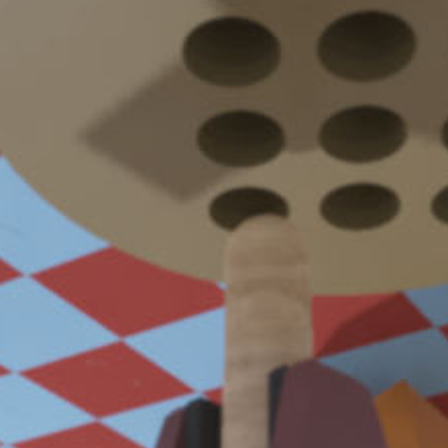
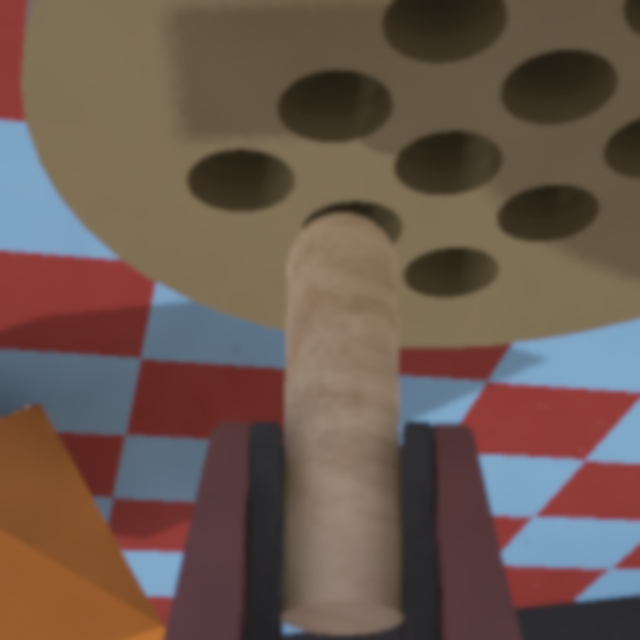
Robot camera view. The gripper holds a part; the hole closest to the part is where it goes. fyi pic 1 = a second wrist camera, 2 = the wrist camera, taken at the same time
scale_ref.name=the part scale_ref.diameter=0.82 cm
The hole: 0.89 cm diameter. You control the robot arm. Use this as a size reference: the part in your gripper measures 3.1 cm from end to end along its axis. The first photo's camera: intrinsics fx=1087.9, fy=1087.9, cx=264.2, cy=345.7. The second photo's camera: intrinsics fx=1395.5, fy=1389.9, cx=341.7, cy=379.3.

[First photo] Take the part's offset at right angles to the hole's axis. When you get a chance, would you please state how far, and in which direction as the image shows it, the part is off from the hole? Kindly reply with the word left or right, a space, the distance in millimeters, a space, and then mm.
right 2.6 mm
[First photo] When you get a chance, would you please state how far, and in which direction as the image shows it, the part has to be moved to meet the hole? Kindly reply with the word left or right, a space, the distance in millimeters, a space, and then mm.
left 2.6 mm
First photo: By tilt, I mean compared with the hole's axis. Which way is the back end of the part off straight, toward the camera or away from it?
Away from the camera, by 3.3°.
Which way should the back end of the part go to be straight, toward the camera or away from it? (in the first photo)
Toward the camera, by 3.3°.
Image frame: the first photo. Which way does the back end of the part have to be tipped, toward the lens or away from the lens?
Toward the lens
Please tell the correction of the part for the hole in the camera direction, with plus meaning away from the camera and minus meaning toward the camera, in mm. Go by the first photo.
-2.5 mm
